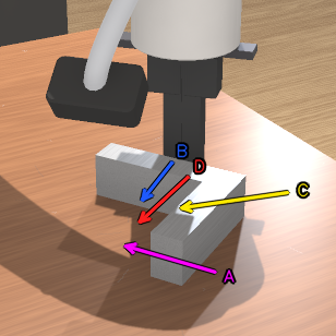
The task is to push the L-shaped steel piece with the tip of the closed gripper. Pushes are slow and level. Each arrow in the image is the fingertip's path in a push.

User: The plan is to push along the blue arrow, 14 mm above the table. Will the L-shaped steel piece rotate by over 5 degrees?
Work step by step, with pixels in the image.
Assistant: The push goes from [172, 162] to [142, 199].
In the image, it goes mostly down.
The center of mass is at [178, 203].
The push's line passes left of the center of mass.
Pushing down, left of the center of mass, turns it counterclockwise.
Answer: Yes
